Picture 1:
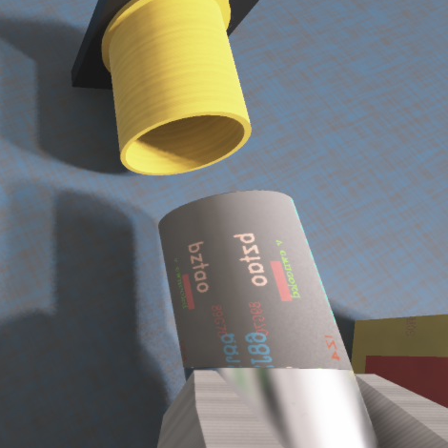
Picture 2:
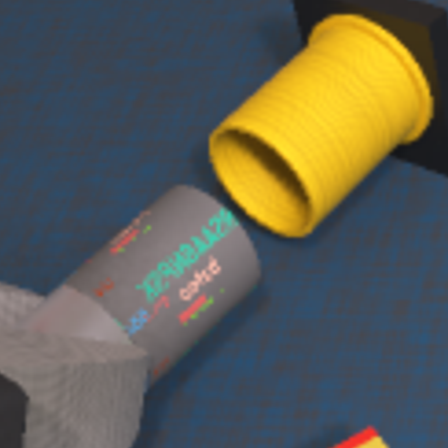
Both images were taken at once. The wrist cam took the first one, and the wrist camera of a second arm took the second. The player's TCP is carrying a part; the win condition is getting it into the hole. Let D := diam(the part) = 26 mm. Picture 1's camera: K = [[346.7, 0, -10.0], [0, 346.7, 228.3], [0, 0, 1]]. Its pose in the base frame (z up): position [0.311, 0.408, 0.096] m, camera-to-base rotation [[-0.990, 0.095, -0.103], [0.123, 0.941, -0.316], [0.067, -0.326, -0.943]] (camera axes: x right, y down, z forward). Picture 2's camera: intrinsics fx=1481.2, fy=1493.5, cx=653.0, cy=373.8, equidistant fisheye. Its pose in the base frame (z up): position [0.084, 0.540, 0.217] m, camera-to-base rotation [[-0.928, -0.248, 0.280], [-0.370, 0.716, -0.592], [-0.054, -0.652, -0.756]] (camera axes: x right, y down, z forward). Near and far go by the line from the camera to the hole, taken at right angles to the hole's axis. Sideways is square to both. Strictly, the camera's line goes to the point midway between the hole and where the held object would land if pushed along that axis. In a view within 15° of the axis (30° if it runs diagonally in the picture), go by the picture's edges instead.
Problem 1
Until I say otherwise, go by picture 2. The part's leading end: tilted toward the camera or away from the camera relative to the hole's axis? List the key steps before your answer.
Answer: If it were straight, the part would be seen about 65° from end-on
It's seen about 62° from end-on
Its rear end leans 65 - 62 = 3° toward the camera, so its leading end points away from the camera
Answer: away
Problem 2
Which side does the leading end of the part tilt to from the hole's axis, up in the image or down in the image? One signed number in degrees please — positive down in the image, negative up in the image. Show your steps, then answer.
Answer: Leading end at (212, 238)
30 mm back along its center line: (108, 333)
If it were straight, that would be at (111, 340)
The difference has a component of 6.9 px up in the image
At about 5.28 px/mm, that's 6.9 / 5.28 = 1.3 mm
Its rear end leans asin(1.3 / 30) = 2° that way, so its leading end points down in the image
Answer: 2
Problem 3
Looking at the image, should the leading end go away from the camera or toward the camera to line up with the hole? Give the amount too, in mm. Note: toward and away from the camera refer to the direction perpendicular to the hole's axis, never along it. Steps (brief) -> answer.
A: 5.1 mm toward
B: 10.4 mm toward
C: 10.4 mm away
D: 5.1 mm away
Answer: Picture 2: leading end at (212, 238), hole at (261, 181)
Picture 1: leading end at (219, 216), hole at (181, 148)
Let g be the gap along the axis, d the offset away from picture 2's camera, and s the offset downward in picture 2
s ≈ 1.3 mm
In picture 2 it looks 14.7 mm out along the axis: 0.88 g + 0.47 d = 14.7
In picture 1 it looks 5.2 mm across the axis (right is positive): -0.98 d + 0.17 s = 5.2
Solving: g = 19.4 mm, d = -5.1 mm
Answer: D
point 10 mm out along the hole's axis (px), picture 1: (187, 183)
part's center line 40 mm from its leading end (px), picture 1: (270, 412)
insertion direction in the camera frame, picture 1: [0.02, -0.94, 0.33]
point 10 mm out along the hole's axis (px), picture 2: (230, 212)
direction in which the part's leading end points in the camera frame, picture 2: [0.51, -0.63, 0.59]
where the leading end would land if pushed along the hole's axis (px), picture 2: (274, 178)
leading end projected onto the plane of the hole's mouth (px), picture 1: (204, 143)
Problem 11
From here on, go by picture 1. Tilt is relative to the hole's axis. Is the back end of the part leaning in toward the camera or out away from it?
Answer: toward
